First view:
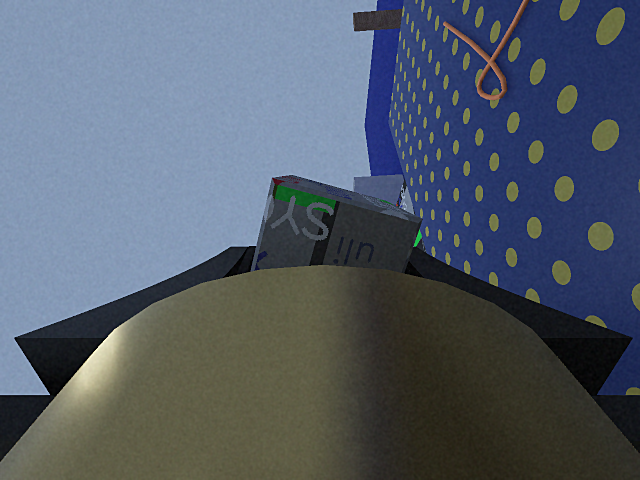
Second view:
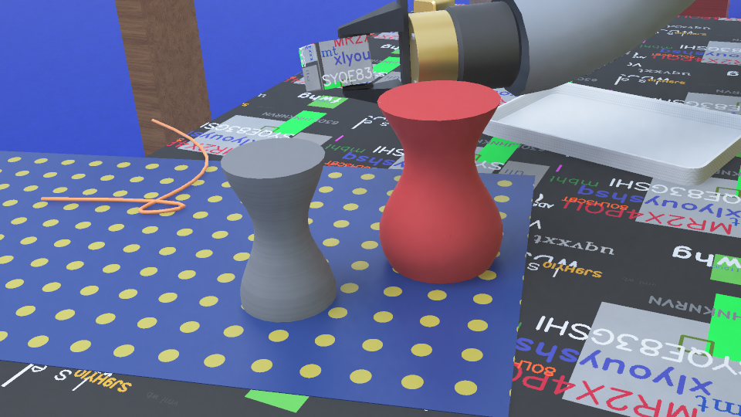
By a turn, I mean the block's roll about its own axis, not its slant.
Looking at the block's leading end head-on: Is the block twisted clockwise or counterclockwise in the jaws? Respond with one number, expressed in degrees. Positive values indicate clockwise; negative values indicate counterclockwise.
-15
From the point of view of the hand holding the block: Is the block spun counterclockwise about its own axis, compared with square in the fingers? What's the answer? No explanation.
No
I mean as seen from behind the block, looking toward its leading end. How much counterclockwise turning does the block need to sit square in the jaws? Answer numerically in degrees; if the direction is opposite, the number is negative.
15
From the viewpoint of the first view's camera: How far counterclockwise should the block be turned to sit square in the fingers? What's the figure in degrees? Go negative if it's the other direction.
15
